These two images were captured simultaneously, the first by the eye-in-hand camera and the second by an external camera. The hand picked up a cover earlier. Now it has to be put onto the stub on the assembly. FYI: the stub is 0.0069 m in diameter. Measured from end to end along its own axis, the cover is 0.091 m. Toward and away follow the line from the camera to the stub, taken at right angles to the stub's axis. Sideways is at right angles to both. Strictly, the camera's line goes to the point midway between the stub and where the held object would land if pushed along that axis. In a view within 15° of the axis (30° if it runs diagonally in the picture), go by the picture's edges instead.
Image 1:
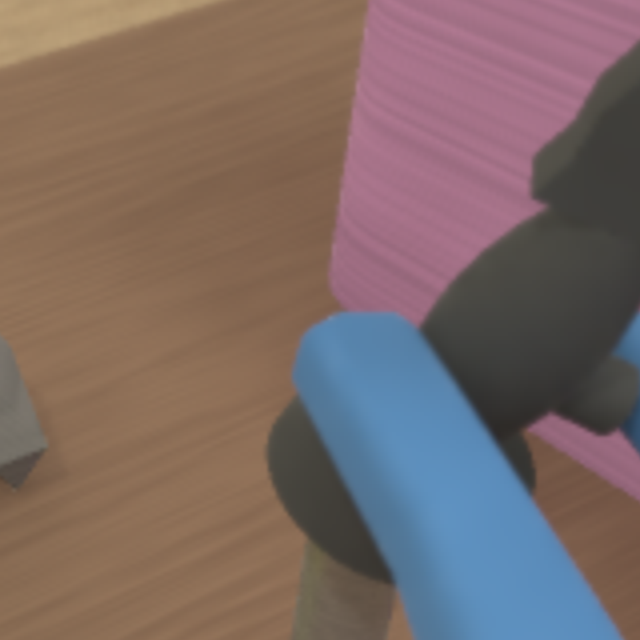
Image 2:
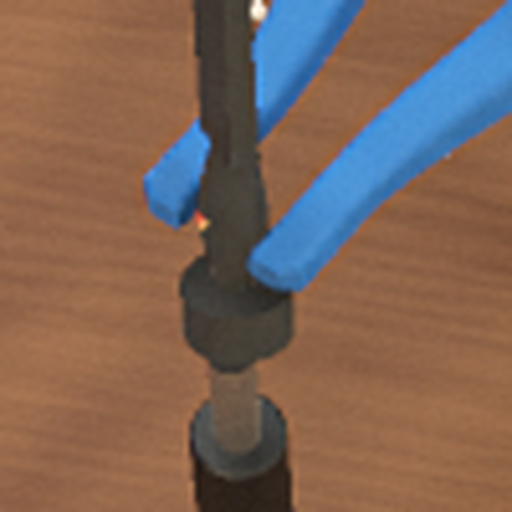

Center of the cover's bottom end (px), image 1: (367, 489)
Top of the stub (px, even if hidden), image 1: (358, 523)
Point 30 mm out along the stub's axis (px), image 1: (416, 196)
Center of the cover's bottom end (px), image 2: (239, 329)
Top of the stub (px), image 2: (231, 352)
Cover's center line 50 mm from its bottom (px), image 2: (224, 35)
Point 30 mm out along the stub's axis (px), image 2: (221, 244)
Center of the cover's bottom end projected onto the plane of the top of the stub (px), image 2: (240, 346)
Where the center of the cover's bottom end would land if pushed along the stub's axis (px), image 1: (358, 538)
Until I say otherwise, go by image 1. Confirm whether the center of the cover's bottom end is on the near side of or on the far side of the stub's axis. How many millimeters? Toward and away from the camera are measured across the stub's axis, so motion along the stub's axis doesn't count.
Near side, 1.5 mm
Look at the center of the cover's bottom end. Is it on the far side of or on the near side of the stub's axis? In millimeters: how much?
Near side, 1.5 mm
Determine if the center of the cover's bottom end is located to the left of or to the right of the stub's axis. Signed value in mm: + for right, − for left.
0.2
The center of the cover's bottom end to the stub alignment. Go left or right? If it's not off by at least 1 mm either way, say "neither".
neither
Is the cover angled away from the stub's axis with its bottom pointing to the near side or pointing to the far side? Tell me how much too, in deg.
Far side, 9°
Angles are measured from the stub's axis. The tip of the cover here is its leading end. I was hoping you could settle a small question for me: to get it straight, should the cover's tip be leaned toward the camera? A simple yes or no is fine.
Yes
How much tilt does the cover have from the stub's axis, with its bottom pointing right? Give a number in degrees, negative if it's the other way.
-20
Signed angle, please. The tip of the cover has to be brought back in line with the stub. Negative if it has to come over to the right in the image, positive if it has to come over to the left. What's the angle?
-20°
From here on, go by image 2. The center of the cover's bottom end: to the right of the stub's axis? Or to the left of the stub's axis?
Right
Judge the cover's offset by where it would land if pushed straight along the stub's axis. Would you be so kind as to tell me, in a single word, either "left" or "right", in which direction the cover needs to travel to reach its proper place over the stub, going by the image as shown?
left
